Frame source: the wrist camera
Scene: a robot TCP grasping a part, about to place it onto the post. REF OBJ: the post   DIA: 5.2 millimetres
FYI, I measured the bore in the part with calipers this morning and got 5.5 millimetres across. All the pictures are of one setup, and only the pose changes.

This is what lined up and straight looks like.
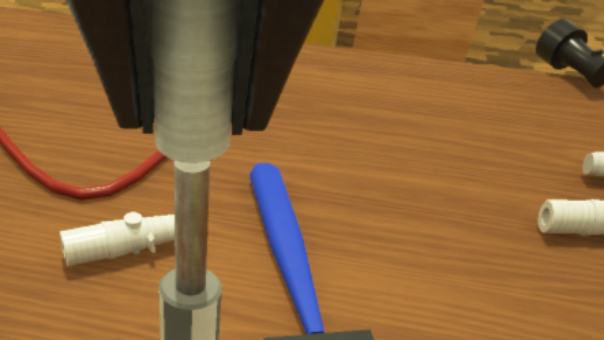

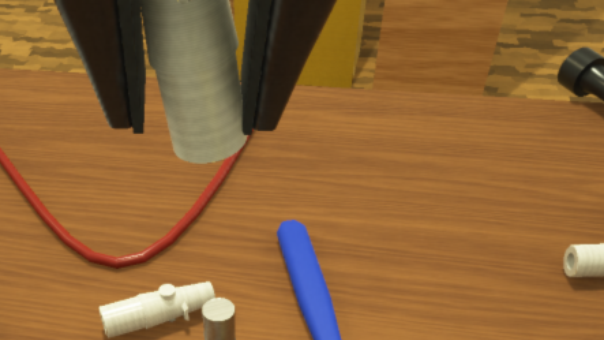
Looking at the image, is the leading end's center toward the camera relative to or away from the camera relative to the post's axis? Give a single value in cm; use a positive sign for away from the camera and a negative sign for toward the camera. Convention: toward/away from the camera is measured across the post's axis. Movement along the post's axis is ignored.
0.85
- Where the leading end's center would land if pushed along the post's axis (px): (216, 272)

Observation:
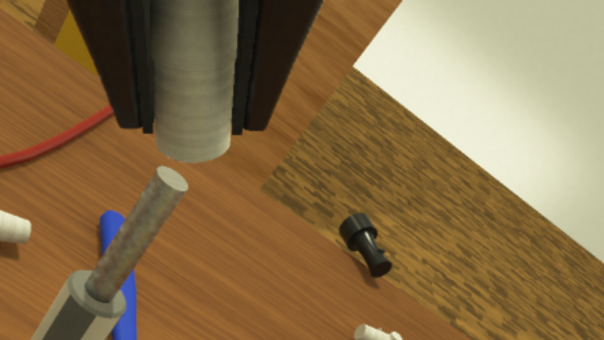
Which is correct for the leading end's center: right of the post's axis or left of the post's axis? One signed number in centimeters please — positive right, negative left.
-0.04
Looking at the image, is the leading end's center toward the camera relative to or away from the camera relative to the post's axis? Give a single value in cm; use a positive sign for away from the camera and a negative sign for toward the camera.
0.11
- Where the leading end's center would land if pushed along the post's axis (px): (172, 174)
